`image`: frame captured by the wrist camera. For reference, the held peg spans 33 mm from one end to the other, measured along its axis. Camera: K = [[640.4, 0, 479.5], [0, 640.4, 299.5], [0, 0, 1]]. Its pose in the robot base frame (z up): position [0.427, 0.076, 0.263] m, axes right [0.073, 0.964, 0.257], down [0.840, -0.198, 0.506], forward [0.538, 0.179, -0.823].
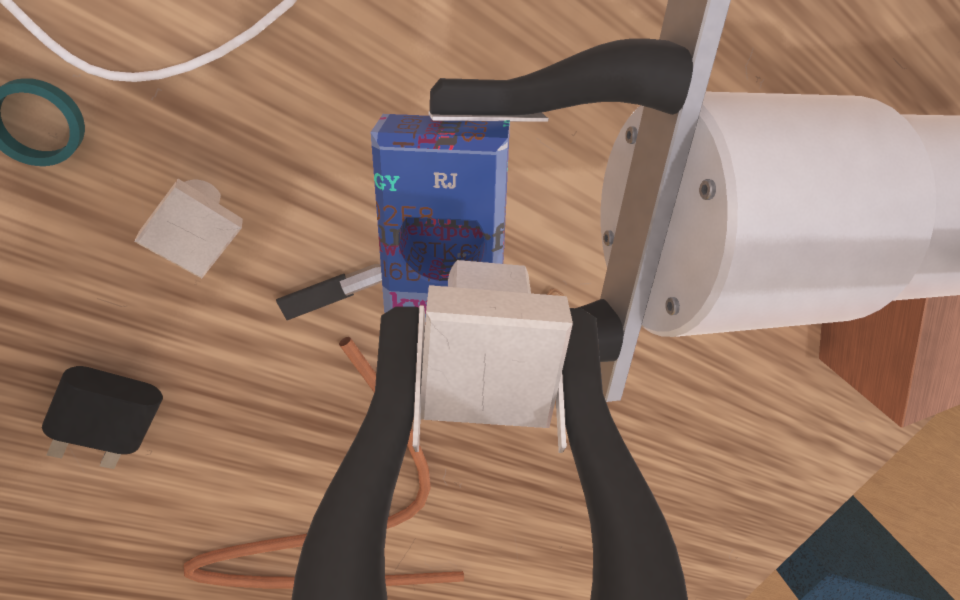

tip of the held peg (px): [488, 282]
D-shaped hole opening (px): [441, 245]
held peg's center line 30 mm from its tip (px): [491, 366]
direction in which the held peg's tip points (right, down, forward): [-0.01, -0.56, 0.83]
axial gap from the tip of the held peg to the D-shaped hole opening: 11 mm
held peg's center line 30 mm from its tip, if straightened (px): [478, 365]
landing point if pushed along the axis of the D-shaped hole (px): [491, 258]
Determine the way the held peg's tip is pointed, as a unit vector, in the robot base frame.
[-0.02, 0.25, -0.97]
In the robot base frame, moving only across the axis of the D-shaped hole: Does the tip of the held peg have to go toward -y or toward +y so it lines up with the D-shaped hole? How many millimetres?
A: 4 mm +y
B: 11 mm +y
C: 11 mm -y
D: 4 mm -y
C
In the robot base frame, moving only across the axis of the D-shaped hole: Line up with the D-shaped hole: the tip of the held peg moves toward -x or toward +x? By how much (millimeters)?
-x, 4 mm
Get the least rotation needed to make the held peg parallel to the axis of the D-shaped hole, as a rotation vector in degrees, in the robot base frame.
[5, -1, 0]
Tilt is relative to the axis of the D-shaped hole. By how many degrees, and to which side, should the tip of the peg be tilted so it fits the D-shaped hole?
5° to the right
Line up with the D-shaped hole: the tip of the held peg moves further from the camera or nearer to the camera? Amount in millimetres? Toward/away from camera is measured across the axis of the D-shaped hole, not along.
nearer, 1 mm
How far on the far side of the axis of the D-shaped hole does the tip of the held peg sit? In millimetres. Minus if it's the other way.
1
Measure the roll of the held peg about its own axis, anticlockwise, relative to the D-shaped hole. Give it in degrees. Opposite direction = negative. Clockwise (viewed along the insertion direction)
-5
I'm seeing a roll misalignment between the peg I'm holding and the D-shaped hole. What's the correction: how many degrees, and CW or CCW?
5° CCW
